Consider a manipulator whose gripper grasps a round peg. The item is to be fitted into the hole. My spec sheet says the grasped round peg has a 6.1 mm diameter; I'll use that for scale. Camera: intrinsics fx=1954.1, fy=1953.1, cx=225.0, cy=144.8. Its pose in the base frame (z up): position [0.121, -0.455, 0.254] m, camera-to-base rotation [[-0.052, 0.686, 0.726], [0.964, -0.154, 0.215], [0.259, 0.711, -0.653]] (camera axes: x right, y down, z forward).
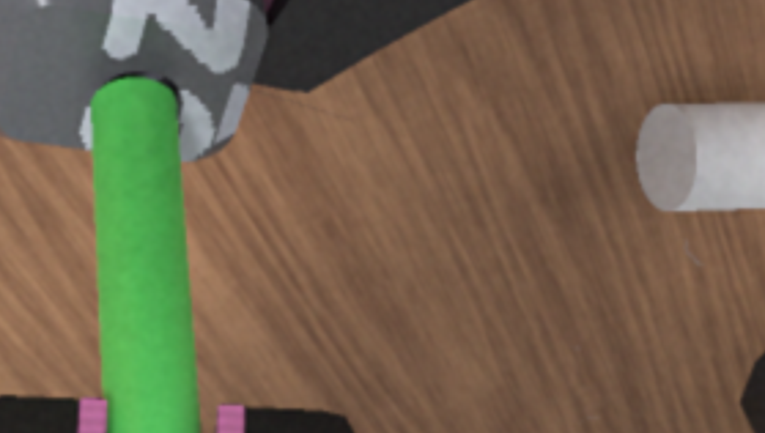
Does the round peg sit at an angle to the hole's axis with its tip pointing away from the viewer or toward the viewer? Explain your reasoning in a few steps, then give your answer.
Tip at [133, 106]
20 mm back along its center line: [147, 344]
If it were straight, that would be at [147, 315]
The difference has a component of 30.7 px away from the viewer
At about 10.55 px/mm, that's 30.7 / 10.55 = 2.9 mm
Its rear end leans asin(2.9 / 20) = 8° that way, so its tip points toward the viewer
Final answer: toward
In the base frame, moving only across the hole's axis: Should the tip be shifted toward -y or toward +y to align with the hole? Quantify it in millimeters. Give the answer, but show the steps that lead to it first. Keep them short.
Move to the right ≈ 0.4 mm, along [-0.07, 0.98, 0.18]
Move away from the viewer ≈ 1.3 mm, along [1.00, 0.05, 0.08]
y: 0.4 × 0.98 + 1.3 × 0.05 = 0.5 mm
Final answer: +y, 0.5 mm
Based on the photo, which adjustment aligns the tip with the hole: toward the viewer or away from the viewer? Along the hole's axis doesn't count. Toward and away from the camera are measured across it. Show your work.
Tip at [133, 106], hole at [138, 104]
Gap along the axis ≈ 1.6 mm
Pushed straight in, it lands at [132, 90]
Its miss has a component of 14.2 px toward the viewer
Scale that way ≈ 10.53 px/mm
Offset = 14.2 / 10.53 = 1.3 mm
Final answer: away
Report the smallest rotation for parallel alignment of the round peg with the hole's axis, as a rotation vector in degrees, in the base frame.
[0, -8, -2]
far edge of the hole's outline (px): [141, 137]
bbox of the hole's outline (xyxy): [94, 70, 182, 137]
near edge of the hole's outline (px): [136, 71]
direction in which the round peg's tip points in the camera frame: [-0.07, -0.78, 0.63]
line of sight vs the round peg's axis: 50 degrees
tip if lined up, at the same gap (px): [140, 119]
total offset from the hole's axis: 1.4 mm
